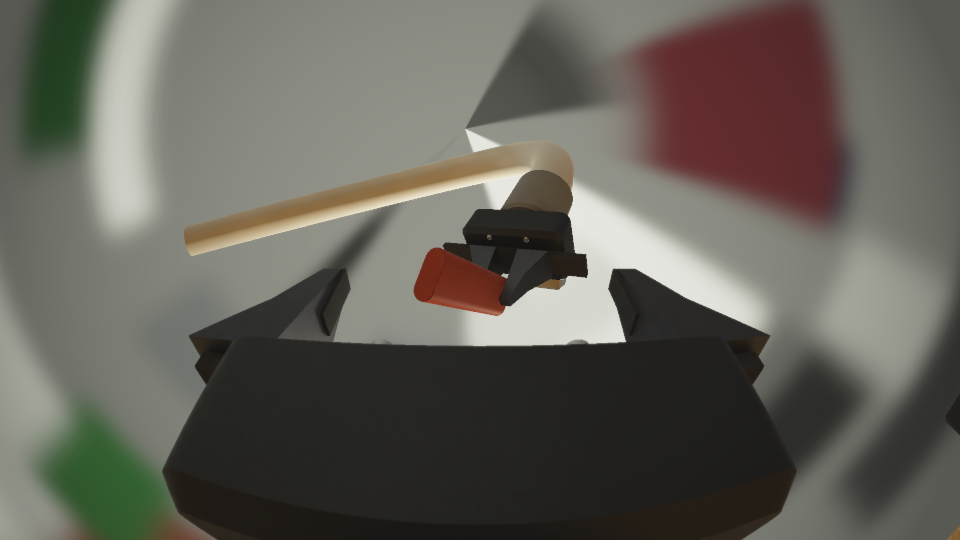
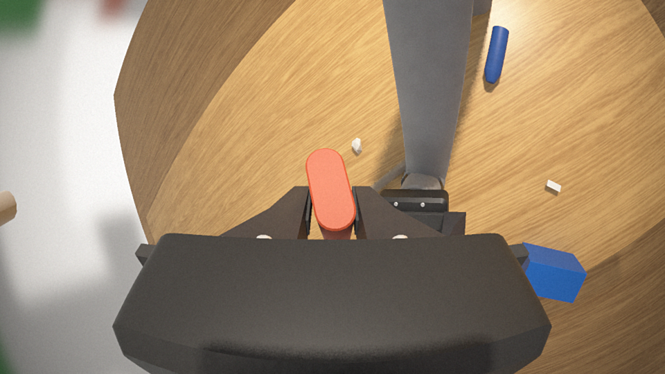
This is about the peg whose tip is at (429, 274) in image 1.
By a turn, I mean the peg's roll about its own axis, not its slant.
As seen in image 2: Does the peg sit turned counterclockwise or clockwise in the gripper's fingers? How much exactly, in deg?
Counterclockwise, 12°
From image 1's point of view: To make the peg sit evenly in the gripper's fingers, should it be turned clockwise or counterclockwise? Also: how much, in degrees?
Counterclockwise, 12°
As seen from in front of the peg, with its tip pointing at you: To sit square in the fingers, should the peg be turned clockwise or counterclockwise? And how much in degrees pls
Counterclockwise, 12°
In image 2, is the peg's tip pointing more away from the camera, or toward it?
Away
